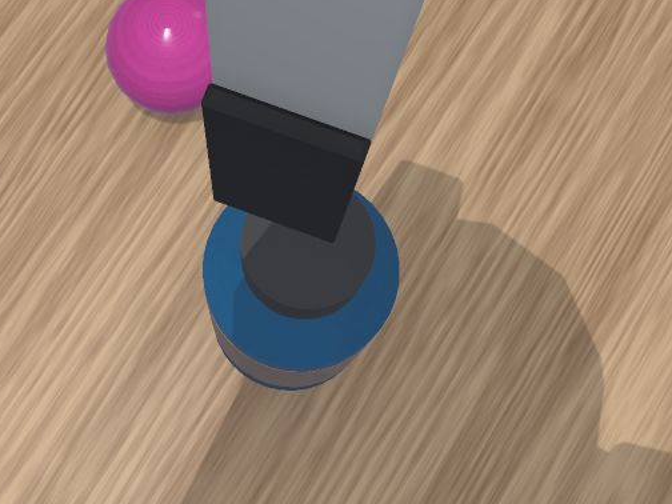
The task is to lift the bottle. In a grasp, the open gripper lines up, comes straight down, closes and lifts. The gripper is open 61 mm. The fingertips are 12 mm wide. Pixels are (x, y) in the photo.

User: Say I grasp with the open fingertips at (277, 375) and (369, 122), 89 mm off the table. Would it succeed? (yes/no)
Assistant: yes
